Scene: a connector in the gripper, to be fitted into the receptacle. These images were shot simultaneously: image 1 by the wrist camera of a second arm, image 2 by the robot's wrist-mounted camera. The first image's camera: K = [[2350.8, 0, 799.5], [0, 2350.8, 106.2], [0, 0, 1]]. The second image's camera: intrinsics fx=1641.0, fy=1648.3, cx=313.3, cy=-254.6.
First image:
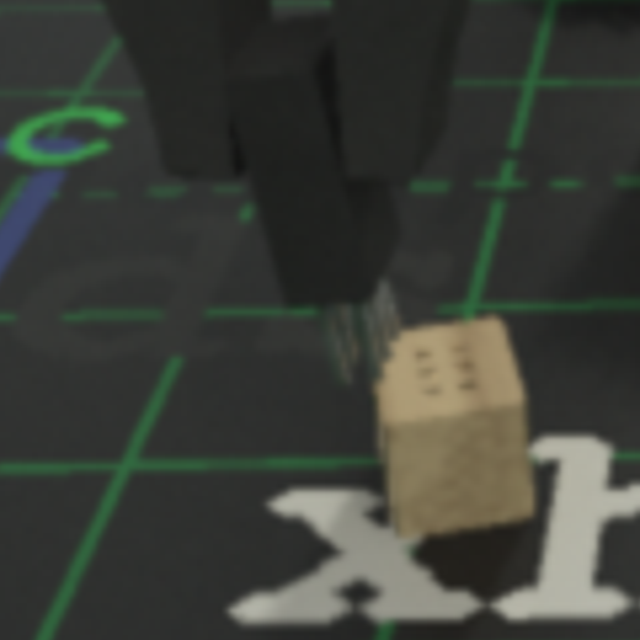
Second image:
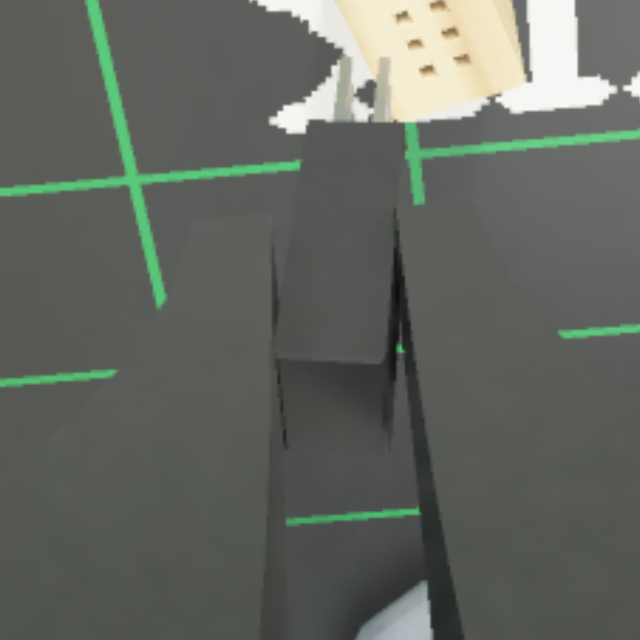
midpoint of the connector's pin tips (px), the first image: (369, 360)
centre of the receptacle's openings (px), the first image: (443, 368)
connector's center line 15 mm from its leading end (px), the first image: (318, 170)
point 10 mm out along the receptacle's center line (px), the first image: (430, 243)
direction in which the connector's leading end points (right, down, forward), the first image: [0.15, 0.89, 0.44]
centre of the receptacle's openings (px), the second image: (432, 41)
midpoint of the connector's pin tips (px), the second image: (367, 89)
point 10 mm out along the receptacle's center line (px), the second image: (444, 147)
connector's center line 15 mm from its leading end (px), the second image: (347, 268)
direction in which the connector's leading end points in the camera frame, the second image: [0.11, -0.54, 0.84]
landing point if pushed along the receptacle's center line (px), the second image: (366, 69)
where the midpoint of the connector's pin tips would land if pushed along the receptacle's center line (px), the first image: (372, 384)
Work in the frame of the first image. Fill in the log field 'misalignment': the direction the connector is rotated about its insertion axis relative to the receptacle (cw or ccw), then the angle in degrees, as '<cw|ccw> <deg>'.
cw 19
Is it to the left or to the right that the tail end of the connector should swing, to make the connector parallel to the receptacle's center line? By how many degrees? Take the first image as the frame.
7° right
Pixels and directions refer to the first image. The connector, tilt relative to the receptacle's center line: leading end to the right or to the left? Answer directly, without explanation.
right
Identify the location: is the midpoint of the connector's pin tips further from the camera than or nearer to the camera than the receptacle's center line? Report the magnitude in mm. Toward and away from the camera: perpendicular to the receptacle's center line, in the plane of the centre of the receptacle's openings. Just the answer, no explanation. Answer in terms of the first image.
0.9 mm nearer
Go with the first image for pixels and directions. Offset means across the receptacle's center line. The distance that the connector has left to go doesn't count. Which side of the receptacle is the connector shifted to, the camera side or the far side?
The camera side, 0.9 mm.
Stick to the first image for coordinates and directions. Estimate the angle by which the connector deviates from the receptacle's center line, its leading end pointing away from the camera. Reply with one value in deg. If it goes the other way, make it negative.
0
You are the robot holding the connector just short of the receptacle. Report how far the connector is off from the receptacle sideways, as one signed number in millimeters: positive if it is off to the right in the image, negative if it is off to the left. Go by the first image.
-5.0 mm
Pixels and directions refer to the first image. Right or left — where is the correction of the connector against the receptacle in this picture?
Right
